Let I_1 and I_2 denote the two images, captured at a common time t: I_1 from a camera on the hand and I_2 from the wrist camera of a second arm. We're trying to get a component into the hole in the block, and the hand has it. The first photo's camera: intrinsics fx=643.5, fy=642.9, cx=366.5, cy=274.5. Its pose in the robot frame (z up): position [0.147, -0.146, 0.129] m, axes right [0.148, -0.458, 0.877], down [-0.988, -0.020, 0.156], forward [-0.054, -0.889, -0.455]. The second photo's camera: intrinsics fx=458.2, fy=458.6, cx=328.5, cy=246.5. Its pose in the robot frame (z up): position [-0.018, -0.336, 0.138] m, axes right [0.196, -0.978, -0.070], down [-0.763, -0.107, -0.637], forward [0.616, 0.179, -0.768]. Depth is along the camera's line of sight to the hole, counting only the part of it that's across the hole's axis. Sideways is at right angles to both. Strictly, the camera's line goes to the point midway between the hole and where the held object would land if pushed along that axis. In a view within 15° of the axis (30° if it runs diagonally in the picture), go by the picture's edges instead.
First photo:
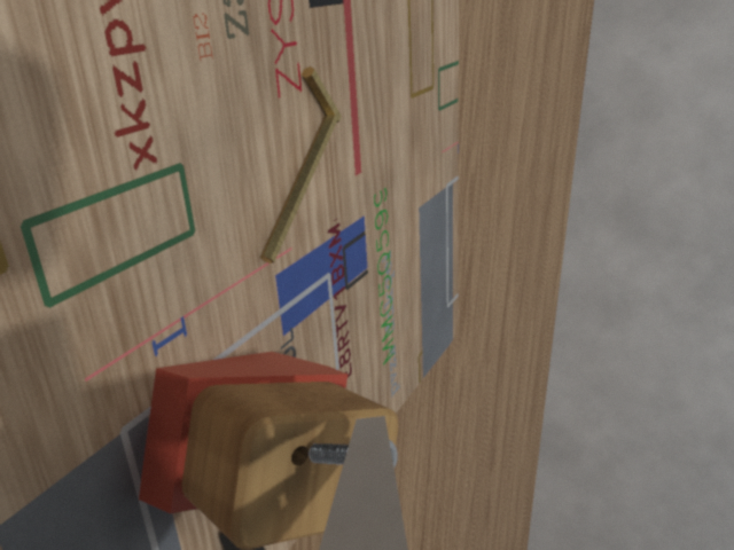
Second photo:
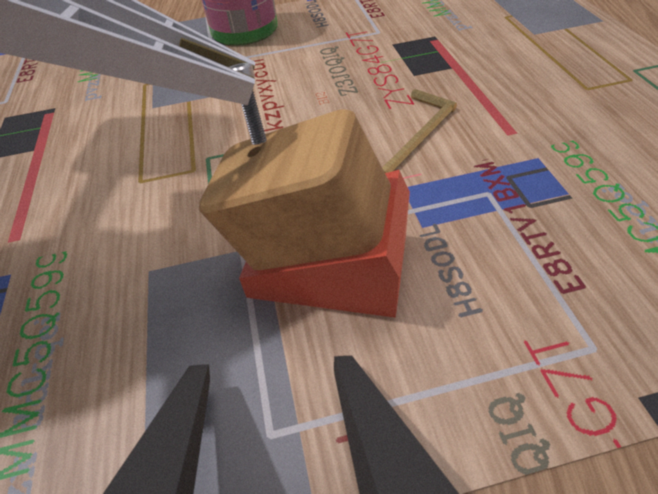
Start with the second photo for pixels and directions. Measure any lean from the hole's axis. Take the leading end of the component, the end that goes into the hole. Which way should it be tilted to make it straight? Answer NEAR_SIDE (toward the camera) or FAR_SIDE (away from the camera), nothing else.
FAR_SIDE

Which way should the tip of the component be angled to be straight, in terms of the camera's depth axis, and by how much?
Away from the camera, 6°

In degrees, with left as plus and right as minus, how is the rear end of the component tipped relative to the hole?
-19°

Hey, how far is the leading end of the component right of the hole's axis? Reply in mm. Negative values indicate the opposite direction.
3

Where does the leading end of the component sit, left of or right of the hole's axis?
Right
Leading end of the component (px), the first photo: (315, 453)
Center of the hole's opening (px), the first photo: (299, 455)
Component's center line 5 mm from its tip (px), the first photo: (330, 453)
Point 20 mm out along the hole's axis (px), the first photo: (347, 486)
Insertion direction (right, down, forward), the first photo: [-0.63, -0.14, 0.77]
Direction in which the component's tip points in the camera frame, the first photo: [-0.79, 0.13, 0.60]
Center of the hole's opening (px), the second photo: (254, 151)
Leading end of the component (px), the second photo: (259, 142)
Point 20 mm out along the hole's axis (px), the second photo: (216, 99)
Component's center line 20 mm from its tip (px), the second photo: (241, 76)
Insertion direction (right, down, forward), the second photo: [0.45, 0.63, 0.64]
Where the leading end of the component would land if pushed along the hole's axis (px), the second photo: (262, 147)
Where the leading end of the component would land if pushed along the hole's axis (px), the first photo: (310, 450)

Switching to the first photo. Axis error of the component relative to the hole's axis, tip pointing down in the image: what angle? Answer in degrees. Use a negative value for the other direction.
20

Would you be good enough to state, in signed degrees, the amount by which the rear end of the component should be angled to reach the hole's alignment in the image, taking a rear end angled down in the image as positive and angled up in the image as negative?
+20°
